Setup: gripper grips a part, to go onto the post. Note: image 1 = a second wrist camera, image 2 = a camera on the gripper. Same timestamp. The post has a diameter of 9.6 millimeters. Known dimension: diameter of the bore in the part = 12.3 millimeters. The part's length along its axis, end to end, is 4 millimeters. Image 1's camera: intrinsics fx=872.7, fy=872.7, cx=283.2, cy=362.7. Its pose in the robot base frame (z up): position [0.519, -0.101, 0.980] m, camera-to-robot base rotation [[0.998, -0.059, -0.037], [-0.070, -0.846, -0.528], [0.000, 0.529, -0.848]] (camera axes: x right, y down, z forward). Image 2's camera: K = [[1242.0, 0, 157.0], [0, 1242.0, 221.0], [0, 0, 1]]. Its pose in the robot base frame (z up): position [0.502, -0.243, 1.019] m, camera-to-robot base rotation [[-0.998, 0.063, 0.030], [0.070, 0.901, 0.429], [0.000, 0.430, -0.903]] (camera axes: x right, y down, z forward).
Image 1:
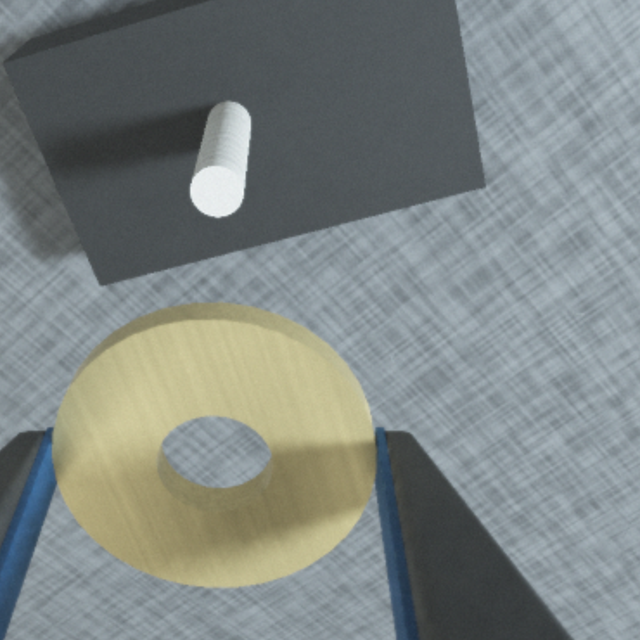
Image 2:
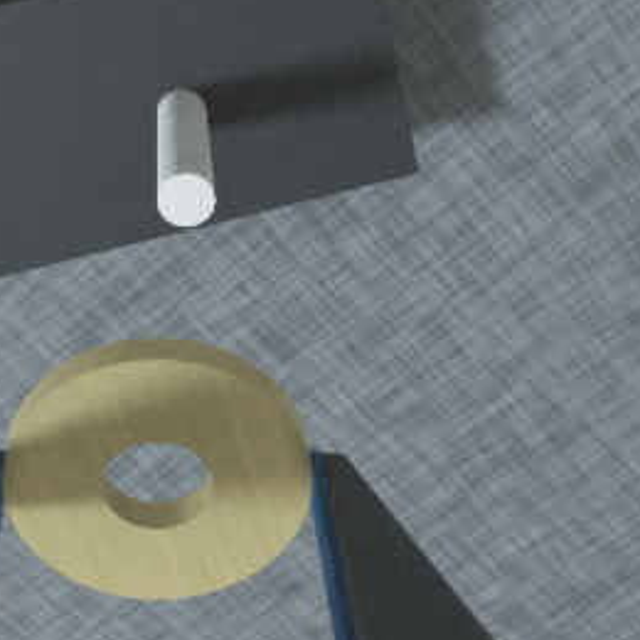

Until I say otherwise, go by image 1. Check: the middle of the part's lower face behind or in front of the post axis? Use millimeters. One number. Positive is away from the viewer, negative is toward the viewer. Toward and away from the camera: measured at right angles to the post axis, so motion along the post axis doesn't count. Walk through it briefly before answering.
Image 1: leading end at (217, 442), post at (217, 191)
Image 2: leading end at (157, 461), post at (186, 200)
Let g be the gap along the axis, d the offset away from image 1's camera, and s the offset to the right in image 1
s ≈ 4.9 mm
In image 1 it looks 26.6 mm out along the axis: 0.36 g + 0.93 d - 0.04 s = 26.6
In image 2 it looks 29.3 mm out along the axis: 0.42 g - 0.89 d - 0.2 s = 29.3
Solving: g = 73.1 mm, d = 0.5 mm
Answer: 0.5
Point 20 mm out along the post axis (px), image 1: (208, 236)
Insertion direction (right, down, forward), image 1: [0.00, -0.53, 0.85]
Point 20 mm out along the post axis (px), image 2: (188, 254)
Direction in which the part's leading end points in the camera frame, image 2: [0.00, -0.48, 0.88]
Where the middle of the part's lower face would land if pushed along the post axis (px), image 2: (157, 195)
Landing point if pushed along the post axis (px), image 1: (243, 197)
